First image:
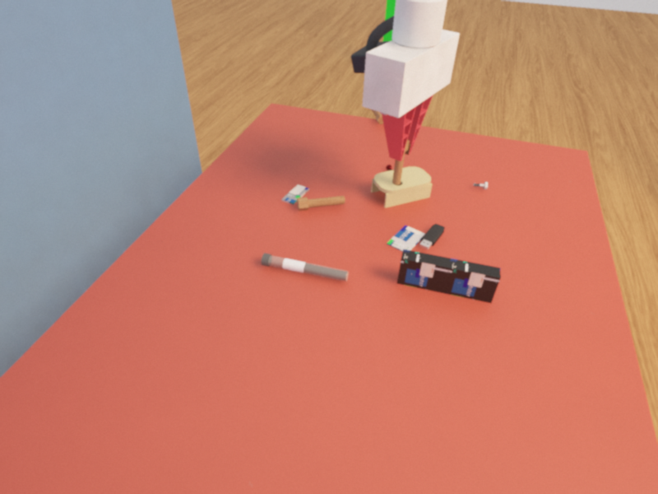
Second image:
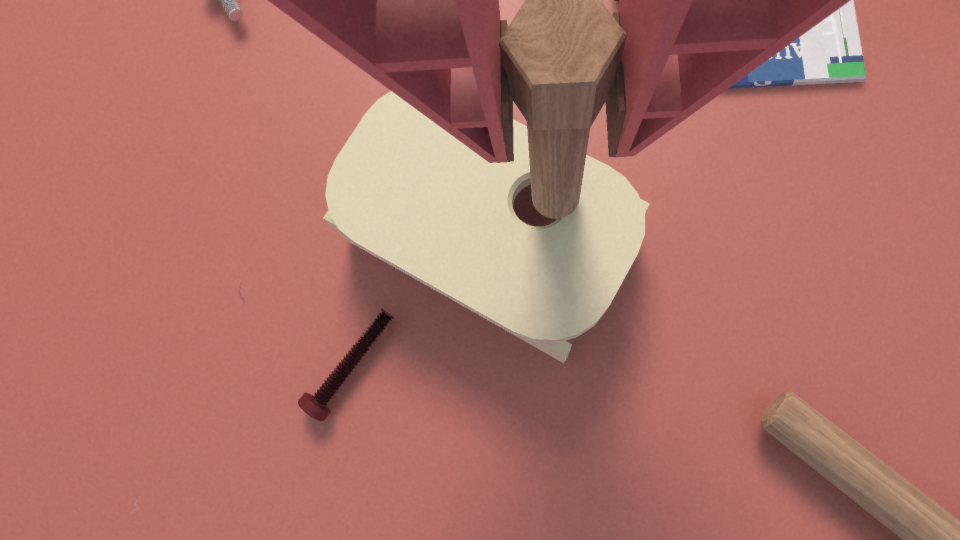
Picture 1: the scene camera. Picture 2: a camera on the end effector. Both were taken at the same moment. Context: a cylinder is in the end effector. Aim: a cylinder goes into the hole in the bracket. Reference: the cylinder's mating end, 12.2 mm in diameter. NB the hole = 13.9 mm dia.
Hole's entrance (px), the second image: (538, 199)
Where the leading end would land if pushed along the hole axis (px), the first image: (396, 183)
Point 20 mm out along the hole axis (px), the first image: (399, 170)
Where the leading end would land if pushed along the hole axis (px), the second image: (555, 199)
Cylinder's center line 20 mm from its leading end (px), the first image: (397, 171)
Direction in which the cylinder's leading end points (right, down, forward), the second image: [0.10, 0.24, 0.97]
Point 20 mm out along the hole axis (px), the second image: (537, 169)
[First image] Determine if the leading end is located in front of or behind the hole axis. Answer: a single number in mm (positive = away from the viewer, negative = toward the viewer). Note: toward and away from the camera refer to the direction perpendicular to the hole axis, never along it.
-3.9
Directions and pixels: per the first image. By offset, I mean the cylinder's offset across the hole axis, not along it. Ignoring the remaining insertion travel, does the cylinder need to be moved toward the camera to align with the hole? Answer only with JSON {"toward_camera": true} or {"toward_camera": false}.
{"toward_camera": false}
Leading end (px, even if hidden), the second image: (555, 197)
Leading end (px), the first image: (396, 183)
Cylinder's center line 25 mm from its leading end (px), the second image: (557, 157)
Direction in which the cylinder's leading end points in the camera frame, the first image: [-0.02, 0.76, 0.65]
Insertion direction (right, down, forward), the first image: [-0.02, 0.76, 0.65]
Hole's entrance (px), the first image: (397, 182)
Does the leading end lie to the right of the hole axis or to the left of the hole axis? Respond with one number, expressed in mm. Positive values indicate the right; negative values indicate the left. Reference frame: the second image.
4.4
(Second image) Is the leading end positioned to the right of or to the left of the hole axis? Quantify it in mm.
4.4 mm right
